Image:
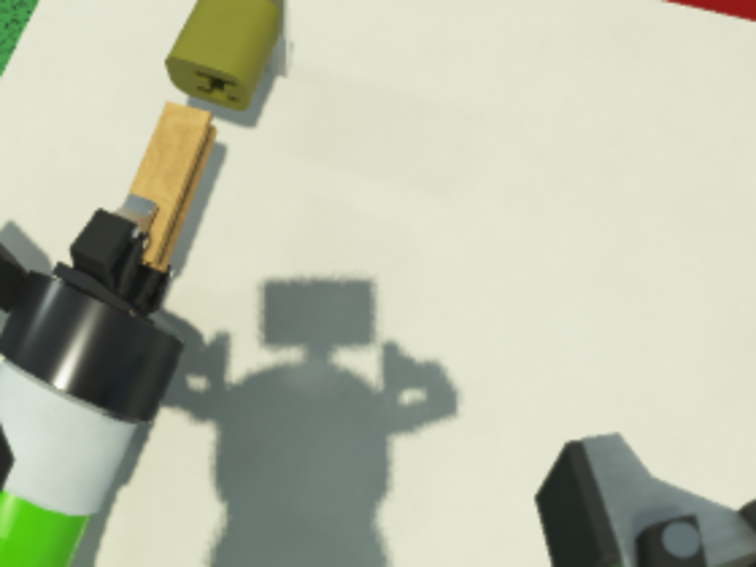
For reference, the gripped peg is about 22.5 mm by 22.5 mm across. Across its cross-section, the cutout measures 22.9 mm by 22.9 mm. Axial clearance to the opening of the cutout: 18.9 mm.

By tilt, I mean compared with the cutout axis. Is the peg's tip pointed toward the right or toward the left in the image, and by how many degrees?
Toward the left, 3.1°
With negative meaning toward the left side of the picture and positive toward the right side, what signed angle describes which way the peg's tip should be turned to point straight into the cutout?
+3.1°
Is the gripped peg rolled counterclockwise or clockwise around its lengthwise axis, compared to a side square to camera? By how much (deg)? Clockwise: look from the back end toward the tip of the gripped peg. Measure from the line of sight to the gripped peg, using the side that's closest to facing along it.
counterclockwise, 19.3 degrees
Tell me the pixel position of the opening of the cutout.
[216, 88]
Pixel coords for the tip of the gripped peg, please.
[192, 116]
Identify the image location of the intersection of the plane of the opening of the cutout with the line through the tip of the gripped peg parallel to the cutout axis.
[207, 84]
